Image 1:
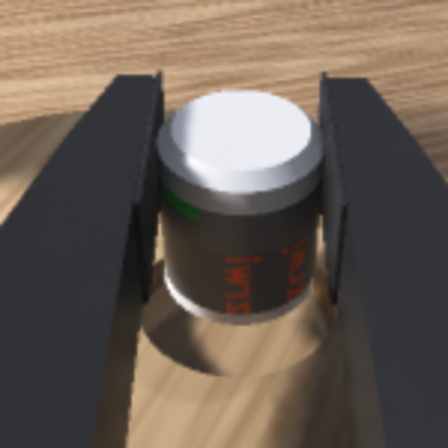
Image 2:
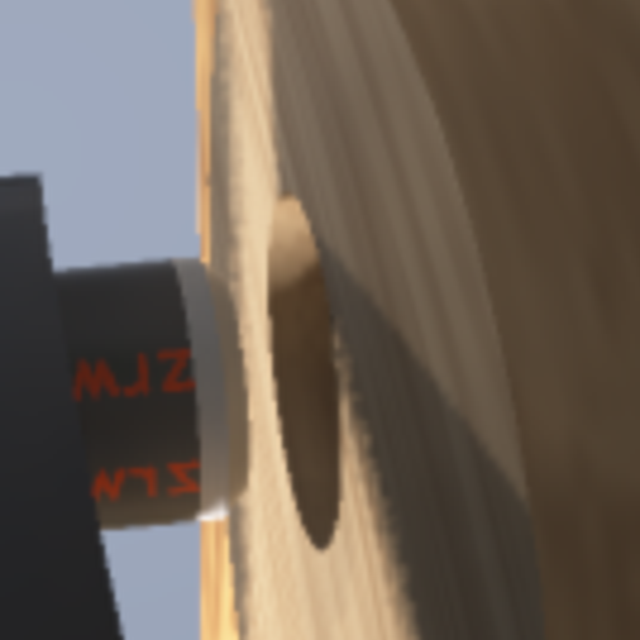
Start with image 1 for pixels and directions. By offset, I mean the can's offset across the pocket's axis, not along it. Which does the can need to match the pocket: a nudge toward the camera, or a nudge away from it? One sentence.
It needs a nudge away from the camera.
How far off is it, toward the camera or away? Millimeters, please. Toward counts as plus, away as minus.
+1.6 mm
